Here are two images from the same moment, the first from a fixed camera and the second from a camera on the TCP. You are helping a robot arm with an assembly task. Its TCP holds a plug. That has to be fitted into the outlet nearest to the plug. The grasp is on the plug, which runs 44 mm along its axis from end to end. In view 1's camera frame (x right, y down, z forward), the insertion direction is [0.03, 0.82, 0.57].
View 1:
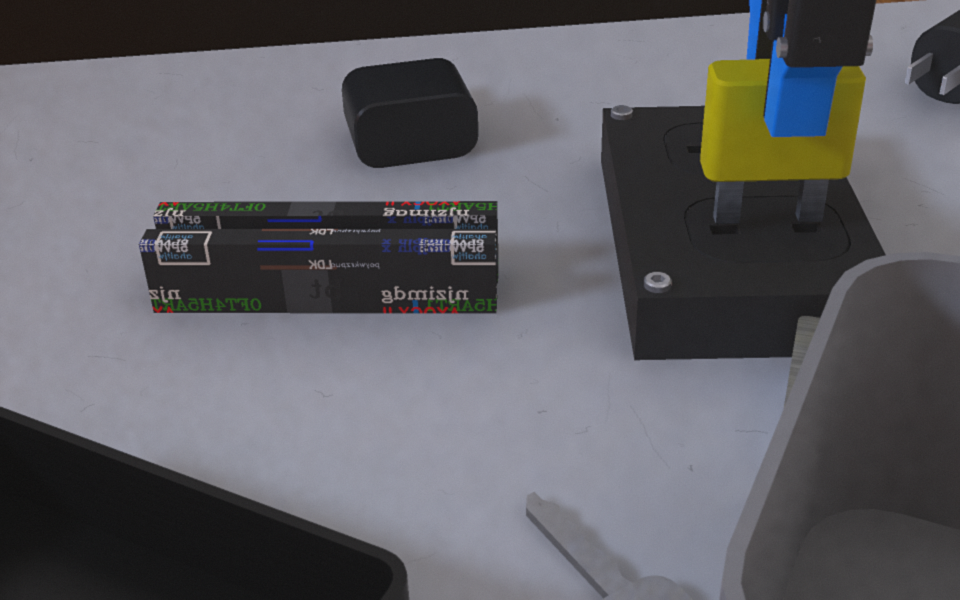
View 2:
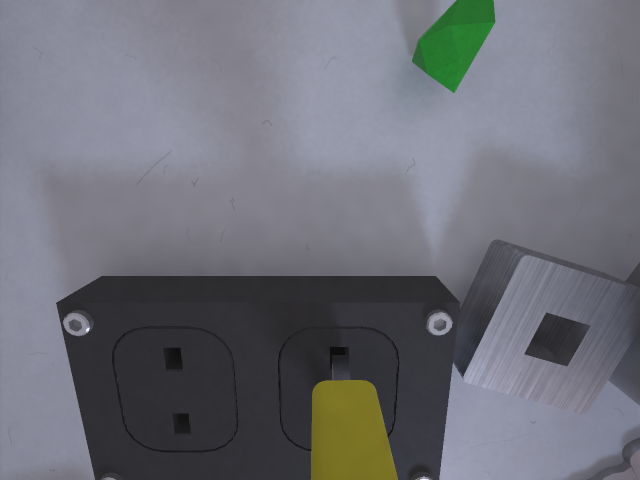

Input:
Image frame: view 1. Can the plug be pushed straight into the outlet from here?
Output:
Yes. It's lined up and straight, so guide it straight in.
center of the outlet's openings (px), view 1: (765, 227)
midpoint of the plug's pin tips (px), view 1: (767, 220)
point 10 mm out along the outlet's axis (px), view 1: (769, 195)
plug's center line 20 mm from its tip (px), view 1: (775, 153)
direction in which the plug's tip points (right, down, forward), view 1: [0.03, 0.82, 0.58]
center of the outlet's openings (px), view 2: (338, 392)
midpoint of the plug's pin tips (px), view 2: (338, 398)
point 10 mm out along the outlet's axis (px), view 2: (340, 419)
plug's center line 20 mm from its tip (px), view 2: (344, 462)
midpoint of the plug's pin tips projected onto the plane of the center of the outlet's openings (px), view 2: (338, 392)
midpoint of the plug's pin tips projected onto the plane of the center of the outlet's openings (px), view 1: (766, 227)
